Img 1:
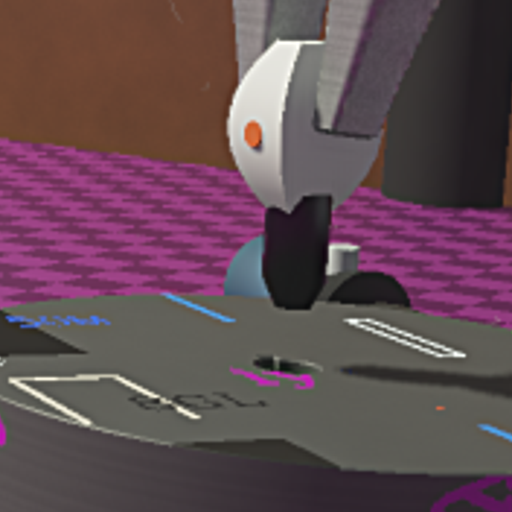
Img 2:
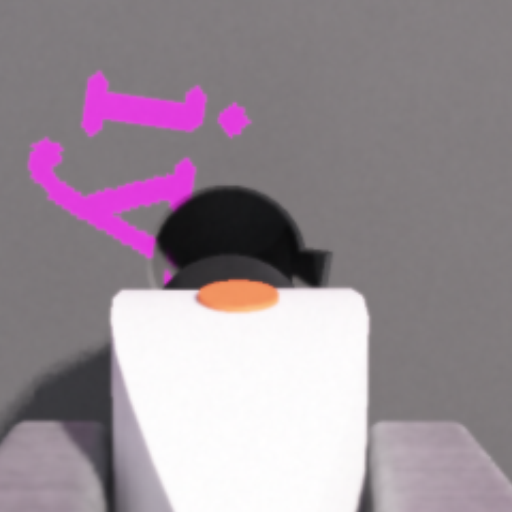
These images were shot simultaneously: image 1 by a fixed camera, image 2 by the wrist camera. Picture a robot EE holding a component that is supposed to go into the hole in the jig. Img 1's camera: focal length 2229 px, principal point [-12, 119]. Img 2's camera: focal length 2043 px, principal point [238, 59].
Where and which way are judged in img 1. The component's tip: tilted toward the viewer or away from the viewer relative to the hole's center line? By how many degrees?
toward, 1°

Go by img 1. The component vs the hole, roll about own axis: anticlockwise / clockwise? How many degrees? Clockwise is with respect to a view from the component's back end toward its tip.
anticlockwise, 9°
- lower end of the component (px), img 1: [292, 307]
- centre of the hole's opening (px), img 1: [287, 365]
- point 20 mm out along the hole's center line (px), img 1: [297, 244]
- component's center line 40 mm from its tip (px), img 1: [310, 60]
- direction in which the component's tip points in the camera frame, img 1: [-0.06, 0.99, 0.09]
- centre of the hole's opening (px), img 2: [226, 262]
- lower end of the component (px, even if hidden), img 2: [227, 308]
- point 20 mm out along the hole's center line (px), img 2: [228, 365]
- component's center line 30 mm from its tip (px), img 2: [239, 503]
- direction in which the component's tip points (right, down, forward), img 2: [-0.03, -0.22, 0.98]
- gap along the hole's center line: 9.7 mm
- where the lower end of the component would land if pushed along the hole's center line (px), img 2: [226, 262]
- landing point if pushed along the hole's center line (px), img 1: [287, 365]
